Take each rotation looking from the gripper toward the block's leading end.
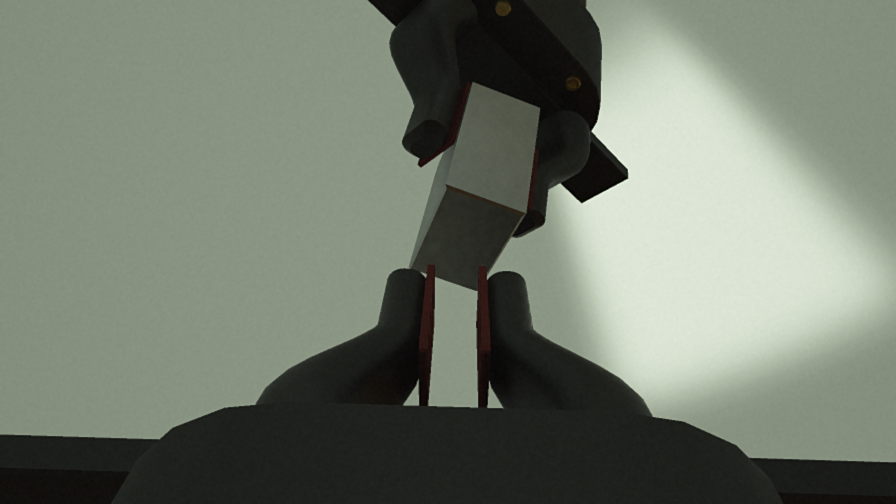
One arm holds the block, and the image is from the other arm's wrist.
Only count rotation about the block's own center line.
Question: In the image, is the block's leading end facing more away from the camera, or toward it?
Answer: Toward
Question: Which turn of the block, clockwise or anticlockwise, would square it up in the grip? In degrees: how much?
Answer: 26 degrees anticlockwise
